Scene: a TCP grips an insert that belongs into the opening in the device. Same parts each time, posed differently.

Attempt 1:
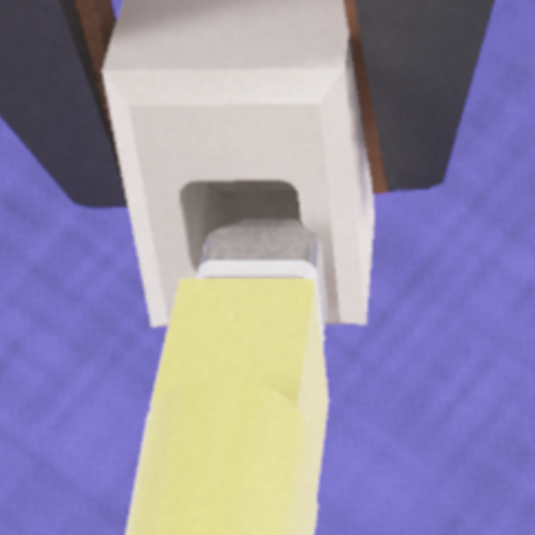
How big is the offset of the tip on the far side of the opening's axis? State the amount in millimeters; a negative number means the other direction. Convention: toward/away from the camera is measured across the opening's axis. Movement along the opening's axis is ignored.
0.4

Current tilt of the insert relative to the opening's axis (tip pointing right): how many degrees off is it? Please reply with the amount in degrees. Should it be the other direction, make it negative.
1

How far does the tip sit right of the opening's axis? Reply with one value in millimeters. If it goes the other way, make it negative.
2.2

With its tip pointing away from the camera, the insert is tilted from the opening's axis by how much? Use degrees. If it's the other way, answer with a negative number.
0

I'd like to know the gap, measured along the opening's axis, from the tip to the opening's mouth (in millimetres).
0.8

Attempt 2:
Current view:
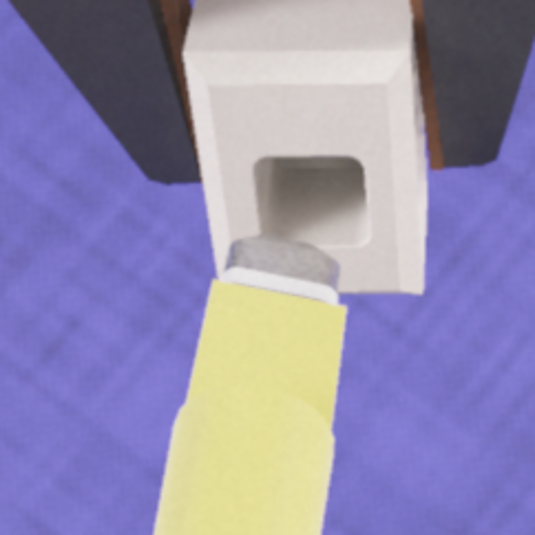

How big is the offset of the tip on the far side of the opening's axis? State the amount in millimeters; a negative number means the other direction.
-0.7

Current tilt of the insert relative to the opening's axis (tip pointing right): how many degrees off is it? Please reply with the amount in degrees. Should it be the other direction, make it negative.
1

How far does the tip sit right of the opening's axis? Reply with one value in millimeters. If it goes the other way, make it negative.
-1.7

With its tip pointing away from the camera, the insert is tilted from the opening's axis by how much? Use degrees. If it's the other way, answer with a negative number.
2

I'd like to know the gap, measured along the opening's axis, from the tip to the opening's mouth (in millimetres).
9.1

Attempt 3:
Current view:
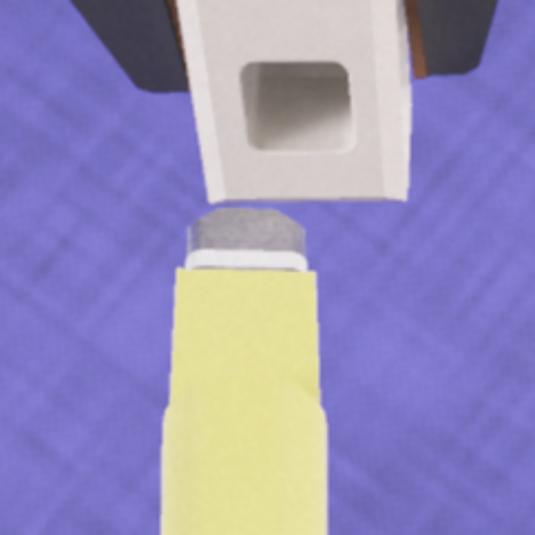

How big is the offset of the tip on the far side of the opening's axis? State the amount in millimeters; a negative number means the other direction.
-0.3

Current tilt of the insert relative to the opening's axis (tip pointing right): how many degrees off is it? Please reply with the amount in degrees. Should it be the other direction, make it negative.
-5

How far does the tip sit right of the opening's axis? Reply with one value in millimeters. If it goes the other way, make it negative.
-2.7

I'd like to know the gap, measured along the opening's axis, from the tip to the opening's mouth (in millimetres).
17.2

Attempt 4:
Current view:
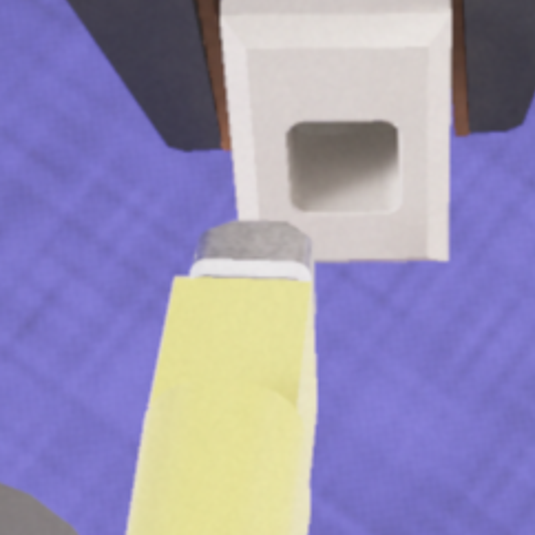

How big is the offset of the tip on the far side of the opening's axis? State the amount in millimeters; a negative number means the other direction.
0.6

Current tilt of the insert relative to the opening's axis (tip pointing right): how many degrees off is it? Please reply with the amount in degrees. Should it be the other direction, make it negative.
4

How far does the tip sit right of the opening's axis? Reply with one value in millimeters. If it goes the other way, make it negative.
-6.2

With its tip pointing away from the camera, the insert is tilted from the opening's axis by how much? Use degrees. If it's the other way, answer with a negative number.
0

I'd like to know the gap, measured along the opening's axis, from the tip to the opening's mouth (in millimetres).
9.2
